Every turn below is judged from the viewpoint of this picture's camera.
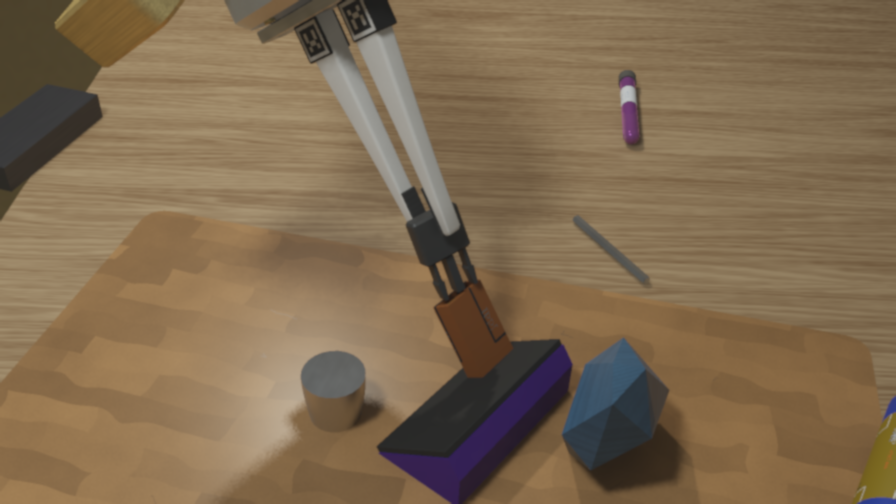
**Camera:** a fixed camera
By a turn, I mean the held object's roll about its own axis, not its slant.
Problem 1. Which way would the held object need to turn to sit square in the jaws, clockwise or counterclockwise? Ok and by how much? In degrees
18° counterclockwise
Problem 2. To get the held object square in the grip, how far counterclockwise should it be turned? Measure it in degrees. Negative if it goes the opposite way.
+18
